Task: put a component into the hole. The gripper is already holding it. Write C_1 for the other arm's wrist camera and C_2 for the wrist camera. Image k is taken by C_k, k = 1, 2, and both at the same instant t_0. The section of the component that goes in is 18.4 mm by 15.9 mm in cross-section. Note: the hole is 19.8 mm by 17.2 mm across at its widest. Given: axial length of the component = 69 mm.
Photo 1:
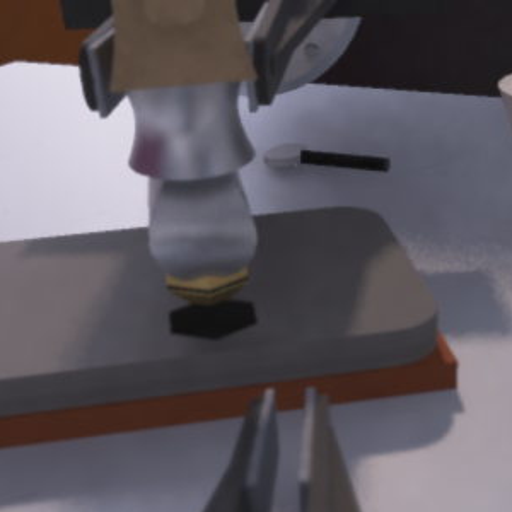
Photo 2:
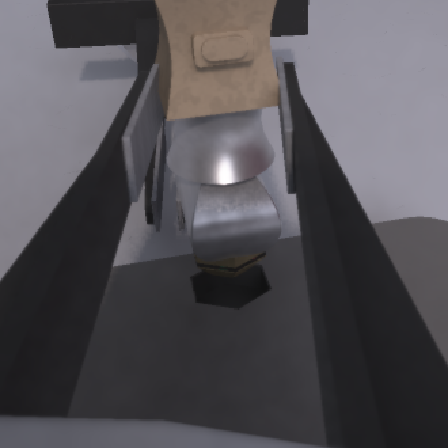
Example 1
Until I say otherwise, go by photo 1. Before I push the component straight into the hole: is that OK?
Yes. It's lined up and straight, so push it straight in.
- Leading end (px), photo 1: [209, 295]
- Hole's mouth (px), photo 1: [212, 317]
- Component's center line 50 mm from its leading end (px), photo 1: [177, 36]
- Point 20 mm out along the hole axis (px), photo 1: [201, 225]
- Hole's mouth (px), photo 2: [230, 282]
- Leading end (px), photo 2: [229, 266]
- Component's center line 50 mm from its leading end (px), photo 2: [213, 64]
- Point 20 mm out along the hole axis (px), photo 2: [224, 208]
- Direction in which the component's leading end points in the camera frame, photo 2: [0.06, 0.95, 0.32]
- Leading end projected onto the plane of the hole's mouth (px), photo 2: [230, 283]
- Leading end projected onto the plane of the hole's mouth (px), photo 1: [211, 316]
